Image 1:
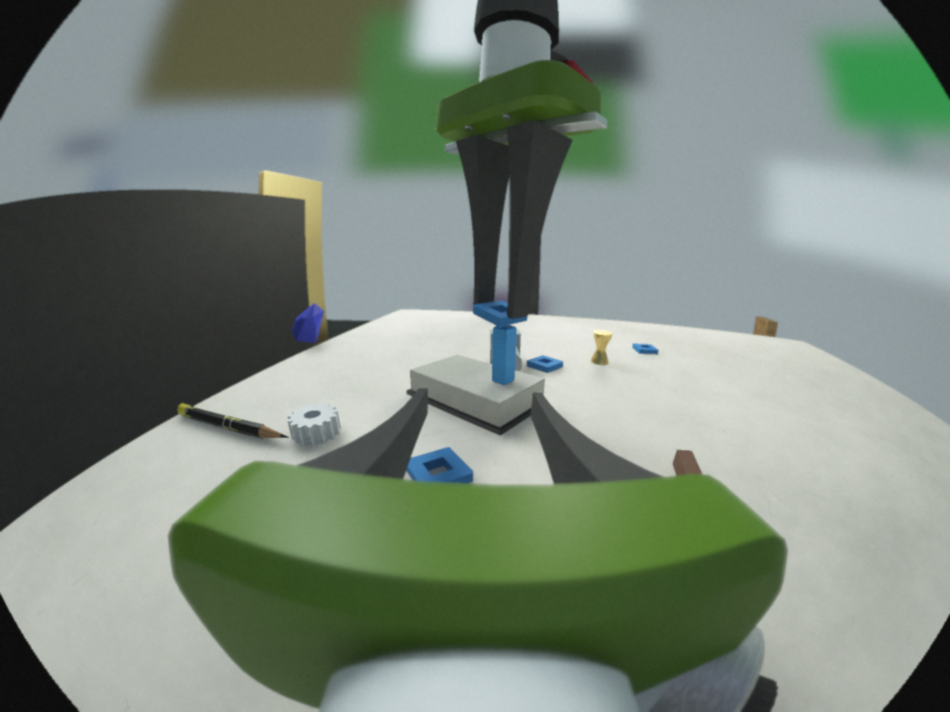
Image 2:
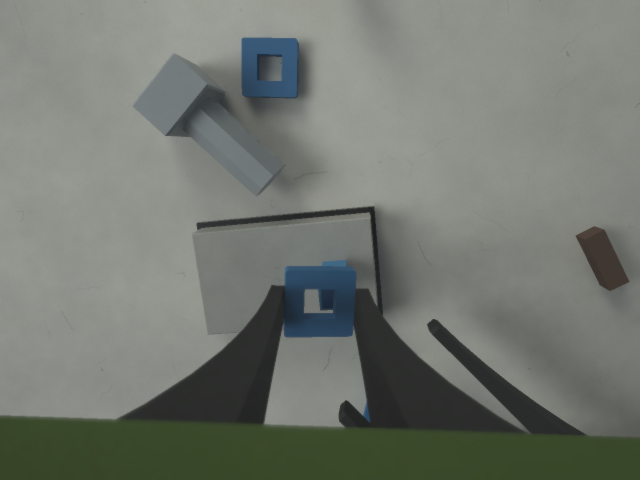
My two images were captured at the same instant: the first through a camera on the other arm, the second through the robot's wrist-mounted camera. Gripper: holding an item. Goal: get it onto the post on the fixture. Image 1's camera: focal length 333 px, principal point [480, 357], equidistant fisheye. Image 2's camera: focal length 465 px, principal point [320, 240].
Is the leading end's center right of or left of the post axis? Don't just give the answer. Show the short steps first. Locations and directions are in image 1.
Leading end at [499, 317], post at [504, 325]
Gap along the axis ≈ 4.9 mm
Pushed straight on, it lands at [499, 324]
Its miss has a component of 5.1 px left
Scale that way ≈ 1.47 px/mm
Offset = 5.1 / 1.47 = 3.5 mm
Answer: Left

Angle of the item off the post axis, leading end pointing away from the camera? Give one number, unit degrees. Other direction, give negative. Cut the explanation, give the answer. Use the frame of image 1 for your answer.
8

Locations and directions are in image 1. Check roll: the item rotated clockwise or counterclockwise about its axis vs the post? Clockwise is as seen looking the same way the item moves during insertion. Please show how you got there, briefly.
Across its leading end, its midline runs from [486, 311] to [514, 324]
Matched to the post, that would run from [484, 311] to [516, 323]
So it's rolled about 8° clockwise
Answer: Clockwise

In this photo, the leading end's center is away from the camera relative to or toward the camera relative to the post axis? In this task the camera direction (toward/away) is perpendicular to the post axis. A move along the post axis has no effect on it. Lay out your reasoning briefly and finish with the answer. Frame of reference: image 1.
Image 1: leading end at [499, 317], post at [504, 325]
Image 2: leading end at [318, 298], post at [332, 297]
Let g be the gap along the axis, d the offset away from image 1's camera, and s the offset to the right in image 1
s ≈ -3.5 mm
In image 1 it looks 5.7 mm out along the axis: 0.98 g + 0.21 d = 5.7
In image 2 it looks -5.7 mm across the axis (right is positive): -0.75 d + 0.66 s = -5.7
Solving: g = 4.8 mm, d = 4.5 mm
Answer: Away
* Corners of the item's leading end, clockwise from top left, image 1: [471, 313], [500, 308], [528, 321], [499, 327]
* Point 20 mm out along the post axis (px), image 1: [505, 296]
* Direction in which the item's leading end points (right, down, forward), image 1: [-0.11, 0.89, 0.45]
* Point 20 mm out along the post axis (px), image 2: [330, 314]
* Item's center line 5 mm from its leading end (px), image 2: [319, 303]
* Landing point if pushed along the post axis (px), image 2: [319, 294]

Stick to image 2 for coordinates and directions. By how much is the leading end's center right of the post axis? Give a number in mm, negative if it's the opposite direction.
-5.7

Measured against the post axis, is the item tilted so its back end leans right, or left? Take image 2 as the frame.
Right
